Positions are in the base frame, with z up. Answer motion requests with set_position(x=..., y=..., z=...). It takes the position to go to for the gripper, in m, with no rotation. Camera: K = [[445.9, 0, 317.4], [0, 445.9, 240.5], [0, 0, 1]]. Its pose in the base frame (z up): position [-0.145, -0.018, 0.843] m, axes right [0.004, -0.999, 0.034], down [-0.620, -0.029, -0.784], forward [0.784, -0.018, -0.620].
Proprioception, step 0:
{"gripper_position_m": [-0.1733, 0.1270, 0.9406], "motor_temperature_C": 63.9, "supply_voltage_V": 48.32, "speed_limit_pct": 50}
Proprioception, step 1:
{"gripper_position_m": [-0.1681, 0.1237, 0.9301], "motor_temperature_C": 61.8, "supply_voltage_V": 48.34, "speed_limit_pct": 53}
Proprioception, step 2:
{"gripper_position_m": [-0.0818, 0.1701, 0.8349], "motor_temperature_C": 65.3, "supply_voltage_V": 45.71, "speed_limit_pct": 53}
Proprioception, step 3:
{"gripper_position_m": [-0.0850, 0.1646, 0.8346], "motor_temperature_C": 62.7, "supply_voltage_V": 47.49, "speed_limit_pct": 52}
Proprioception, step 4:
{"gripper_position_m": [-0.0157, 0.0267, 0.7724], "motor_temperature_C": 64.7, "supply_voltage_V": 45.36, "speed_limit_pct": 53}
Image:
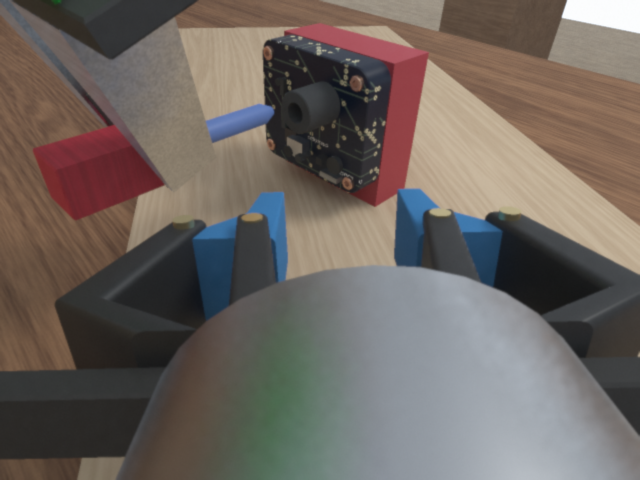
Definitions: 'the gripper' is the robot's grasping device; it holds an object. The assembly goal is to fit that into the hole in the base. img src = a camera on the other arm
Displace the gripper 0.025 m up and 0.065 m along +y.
set_position(x=-0.0157, y=0.0917, z=0.7974)
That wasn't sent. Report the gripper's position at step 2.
[-0.0818, 0.1701, 0.8349]
